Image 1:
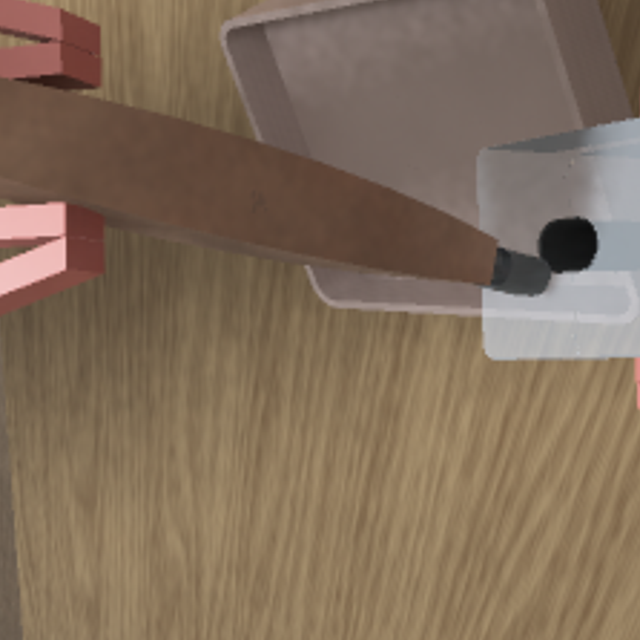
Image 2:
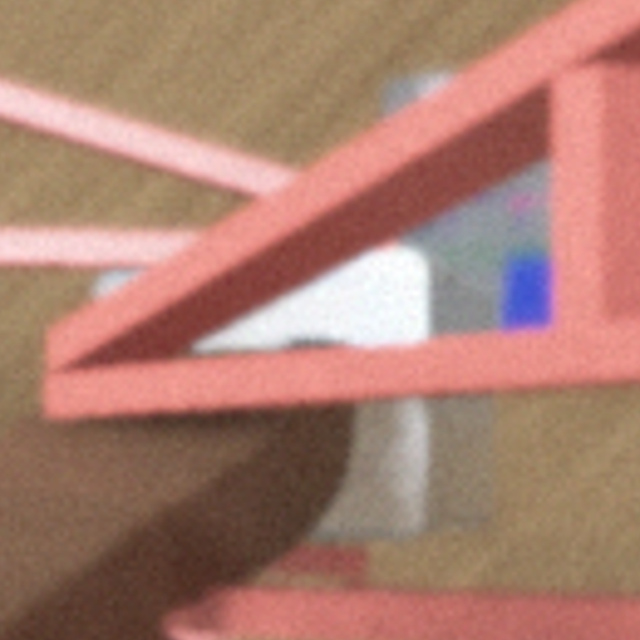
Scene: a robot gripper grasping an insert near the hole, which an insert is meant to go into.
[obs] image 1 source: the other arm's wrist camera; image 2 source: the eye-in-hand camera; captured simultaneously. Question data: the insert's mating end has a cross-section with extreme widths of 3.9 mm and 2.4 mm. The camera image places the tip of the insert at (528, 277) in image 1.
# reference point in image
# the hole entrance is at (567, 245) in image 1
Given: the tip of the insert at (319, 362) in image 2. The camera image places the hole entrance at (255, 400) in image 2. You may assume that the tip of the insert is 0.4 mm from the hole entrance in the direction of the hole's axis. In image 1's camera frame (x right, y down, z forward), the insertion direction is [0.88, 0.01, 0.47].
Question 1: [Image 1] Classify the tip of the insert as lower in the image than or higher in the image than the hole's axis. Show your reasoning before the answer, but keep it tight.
Tip at (528, 277), hole at (567, 245)
Gap along the axis ≈ 0.4 mm
Pushed straight in, it lands at (532, 277)
Its miss has a component of 32.3 px toward the bottom of the picture
Scale that way ≈ 16.74 px/mm
Offset = 32.3 / 16.74 = 1.9 mm
Answer: Lower
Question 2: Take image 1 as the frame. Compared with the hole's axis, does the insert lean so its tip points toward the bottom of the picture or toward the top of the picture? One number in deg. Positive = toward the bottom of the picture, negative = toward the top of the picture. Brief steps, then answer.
Tip at (528, 277)
30 mm back along its center line: (99, 164)
If it were straight, that would be at (90, 272)
The difference has a component of 108.3 px toward the top of the picture
At about 19.49 px/mm, that's 108.3 / 19.49 = 5.6 mm
Its rear end leans asin(5.6 / 30) = 11° that way, so its tip points toward the bottom of the picture
Answer: 11
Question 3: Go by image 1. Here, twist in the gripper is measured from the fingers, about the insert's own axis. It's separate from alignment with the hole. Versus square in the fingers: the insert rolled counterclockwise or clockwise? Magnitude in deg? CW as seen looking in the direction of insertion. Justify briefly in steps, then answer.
Across its tip, its midline runs from (524, 296) to (531, 257)
Square in the fingers, that would run from (526, 296) to (530, 257)
So it's rolled about 6° clockwise
Answer: Clockwise, 6°
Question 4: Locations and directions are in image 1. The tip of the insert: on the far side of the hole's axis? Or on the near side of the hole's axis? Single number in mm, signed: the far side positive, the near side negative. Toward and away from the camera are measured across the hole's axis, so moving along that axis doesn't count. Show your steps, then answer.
Tip at (528, 277), hole at (567, 245)
Gap along the axis ≈ 0.4 mm
Pushed straight in, it lands at (532, 277)
Its miss has a component of 33.9 px to the far side
Scale that way ≈ 12.21 px/mm
Offset = 33.9 / 12.21 = 2.8 mm
Answer: 2.8
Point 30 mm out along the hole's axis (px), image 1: (123, 235)
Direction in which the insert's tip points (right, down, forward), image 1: [0.87, 0.19, 0.46]
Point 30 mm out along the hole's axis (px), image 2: (86, 380)
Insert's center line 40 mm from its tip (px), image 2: (88, 531)
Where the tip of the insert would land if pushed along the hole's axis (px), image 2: (321, 362)
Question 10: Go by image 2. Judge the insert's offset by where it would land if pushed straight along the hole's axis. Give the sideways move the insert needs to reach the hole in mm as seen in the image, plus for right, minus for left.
-2.9 mm
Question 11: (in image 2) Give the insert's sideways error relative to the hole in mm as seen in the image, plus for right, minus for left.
+2.9 mm
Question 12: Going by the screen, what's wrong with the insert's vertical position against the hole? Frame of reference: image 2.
It's high
